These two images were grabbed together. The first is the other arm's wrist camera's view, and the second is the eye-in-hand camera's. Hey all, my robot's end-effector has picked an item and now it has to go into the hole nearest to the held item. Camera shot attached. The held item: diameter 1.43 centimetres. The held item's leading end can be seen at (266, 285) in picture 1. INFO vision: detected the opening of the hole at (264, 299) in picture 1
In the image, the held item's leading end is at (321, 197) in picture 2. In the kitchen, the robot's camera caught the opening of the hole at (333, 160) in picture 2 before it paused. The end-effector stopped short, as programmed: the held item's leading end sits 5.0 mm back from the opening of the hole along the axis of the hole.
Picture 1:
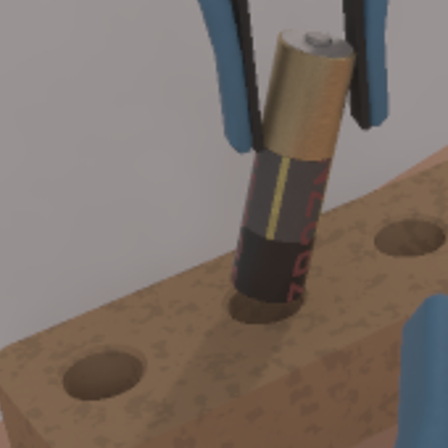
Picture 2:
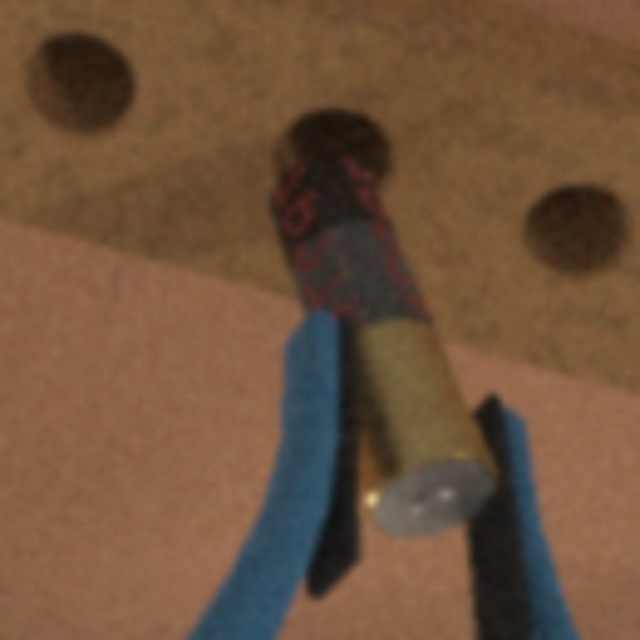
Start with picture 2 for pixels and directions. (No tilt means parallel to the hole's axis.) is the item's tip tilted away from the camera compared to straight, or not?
no
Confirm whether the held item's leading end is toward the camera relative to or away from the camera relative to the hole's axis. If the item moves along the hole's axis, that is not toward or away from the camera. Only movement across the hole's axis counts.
Away
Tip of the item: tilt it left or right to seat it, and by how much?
Right by 16°
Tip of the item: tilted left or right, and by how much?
Left by 16°
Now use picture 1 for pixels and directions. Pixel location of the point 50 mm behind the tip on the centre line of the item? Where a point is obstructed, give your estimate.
(317, 42)
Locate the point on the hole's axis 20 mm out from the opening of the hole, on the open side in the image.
(251, 212)
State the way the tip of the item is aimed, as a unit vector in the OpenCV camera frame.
[-0.23, 0.87, 0.43]
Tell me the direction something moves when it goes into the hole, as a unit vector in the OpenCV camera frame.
[0.05, 0.83, 0.56]
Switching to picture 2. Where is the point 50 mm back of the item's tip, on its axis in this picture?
(434, 500)
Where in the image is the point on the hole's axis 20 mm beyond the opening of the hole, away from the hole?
(329, 244)
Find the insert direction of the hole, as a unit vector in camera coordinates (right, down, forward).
[0.03, -0.58, 0.82]
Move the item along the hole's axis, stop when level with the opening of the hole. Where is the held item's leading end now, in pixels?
(323, 177)
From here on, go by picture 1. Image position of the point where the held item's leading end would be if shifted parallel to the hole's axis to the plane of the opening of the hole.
(270, 306)
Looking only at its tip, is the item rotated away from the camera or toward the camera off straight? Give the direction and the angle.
Toward the camera, 4°
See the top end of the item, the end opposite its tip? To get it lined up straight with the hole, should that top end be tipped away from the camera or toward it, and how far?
Toward the camera, 4 degrees.
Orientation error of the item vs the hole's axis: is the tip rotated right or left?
Left
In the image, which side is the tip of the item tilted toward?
Left
